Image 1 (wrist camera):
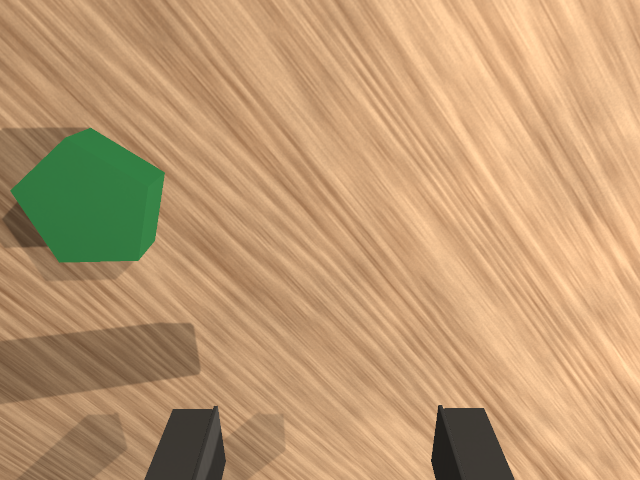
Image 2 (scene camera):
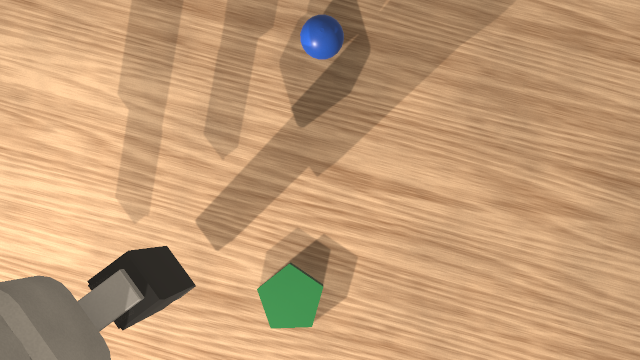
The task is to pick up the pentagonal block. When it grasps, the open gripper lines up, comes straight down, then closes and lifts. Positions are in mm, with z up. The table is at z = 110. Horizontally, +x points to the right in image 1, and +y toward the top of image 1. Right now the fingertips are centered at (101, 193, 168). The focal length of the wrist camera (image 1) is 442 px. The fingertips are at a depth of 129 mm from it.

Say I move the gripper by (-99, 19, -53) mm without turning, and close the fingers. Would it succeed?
No.

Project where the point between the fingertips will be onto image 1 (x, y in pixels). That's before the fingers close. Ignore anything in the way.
(70, 283)
